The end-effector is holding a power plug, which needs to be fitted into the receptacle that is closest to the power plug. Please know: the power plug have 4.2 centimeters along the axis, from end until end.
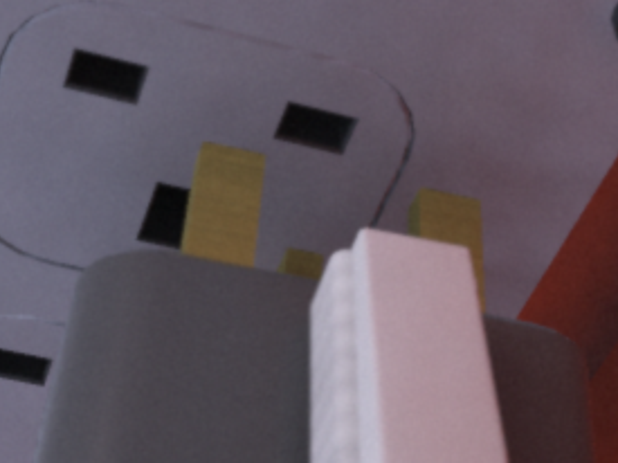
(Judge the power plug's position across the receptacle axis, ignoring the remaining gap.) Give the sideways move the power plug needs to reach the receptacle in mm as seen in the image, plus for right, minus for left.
-13.5 mm
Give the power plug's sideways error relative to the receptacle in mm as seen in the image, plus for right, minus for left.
+13.5 mm
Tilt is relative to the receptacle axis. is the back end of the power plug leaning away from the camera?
yes
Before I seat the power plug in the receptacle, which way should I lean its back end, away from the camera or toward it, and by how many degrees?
Toward the camera, by 10 degrees.
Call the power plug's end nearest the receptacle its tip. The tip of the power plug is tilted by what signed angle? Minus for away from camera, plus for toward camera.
+10°
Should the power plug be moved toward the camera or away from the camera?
toward the camera
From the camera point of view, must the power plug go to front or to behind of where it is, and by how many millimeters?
To front, 3.7 mm
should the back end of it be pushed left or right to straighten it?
right
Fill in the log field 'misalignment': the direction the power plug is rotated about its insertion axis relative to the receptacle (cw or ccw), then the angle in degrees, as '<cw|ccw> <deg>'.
ccw 3
